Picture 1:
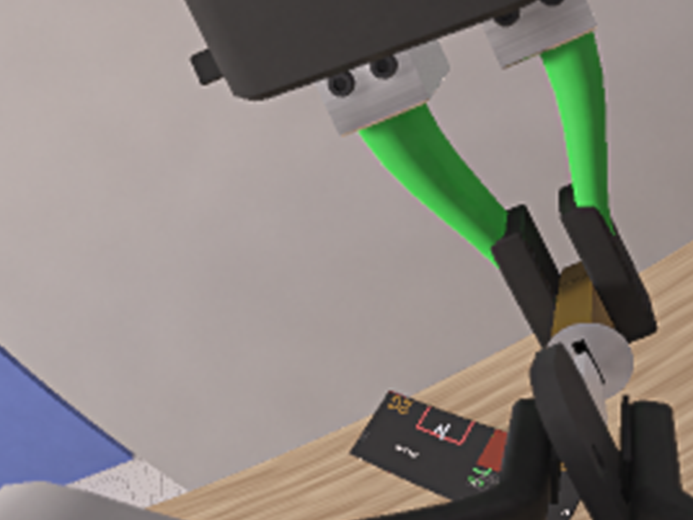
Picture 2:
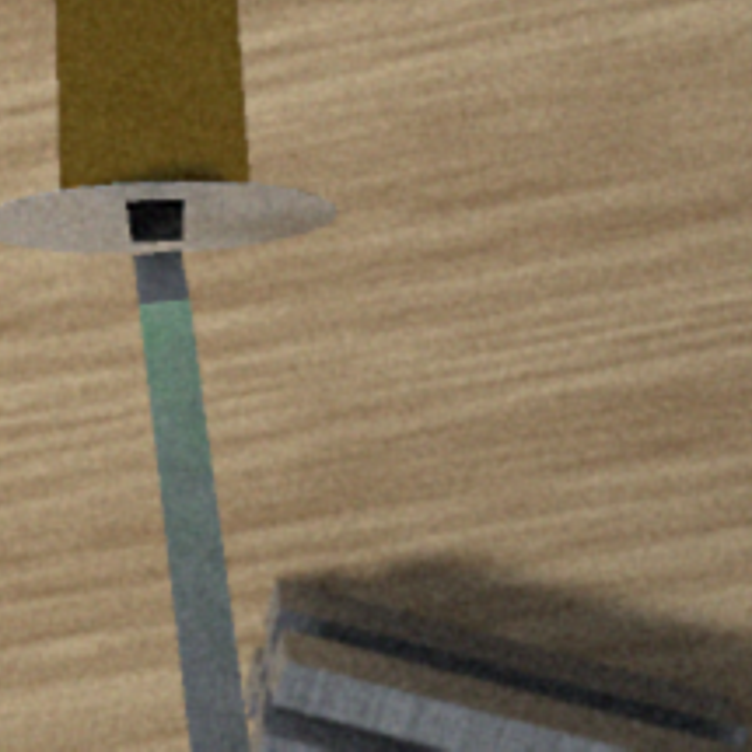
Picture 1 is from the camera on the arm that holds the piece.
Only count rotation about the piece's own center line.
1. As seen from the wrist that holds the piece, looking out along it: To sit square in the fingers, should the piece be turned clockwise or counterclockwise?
clockwise
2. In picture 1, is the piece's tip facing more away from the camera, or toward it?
away
